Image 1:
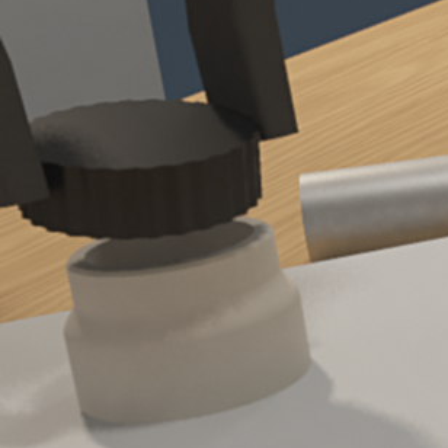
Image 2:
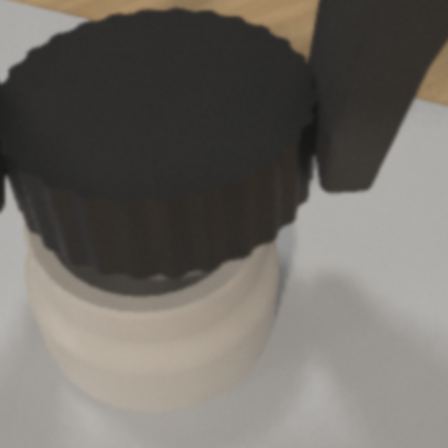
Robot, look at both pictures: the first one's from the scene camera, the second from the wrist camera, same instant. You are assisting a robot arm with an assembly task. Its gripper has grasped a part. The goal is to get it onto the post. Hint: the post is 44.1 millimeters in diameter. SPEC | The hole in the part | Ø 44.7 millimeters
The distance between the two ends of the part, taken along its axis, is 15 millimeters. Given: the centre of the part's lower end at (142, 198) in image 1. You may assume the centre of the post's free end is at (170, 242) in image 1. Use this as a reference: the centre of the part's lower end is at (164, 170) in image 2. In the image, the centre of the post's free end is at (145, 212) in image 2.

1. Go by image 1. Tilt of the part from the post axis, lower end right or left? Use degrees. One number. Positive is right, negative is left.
-6
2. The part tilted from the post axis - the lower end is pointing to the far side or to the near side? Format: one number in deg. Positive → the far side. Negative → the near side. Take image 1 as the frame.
+7
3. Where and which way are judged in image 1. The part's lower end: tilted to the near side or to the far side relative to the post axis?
far side
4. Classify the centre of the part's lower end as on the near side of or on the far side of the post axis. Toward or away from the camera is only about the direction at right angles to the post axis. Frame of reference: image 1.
near side
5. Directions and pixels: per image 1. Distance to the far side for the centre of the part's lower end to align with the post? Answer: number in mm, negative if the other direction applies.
+1.7
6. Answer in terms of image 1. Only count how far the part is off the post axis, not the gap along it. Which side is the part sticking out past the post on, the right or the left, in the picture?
left
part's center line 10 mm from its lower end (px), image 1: (138, 153)
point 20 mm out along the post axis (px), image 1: (152, 151)
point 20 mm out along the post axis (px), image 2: (133, 130)
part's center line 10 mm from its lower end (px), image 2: (157, 119)
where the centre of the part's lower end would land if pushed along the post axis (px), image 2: (168, 212)
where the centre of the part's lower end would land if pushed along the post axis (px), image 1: (152, 247)
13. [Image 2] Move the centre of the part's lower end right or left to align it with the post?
left
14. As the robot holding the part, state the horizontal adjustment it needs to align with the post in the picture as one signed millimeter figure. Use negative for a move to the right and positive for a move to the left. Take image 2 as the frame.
+4.2 mm
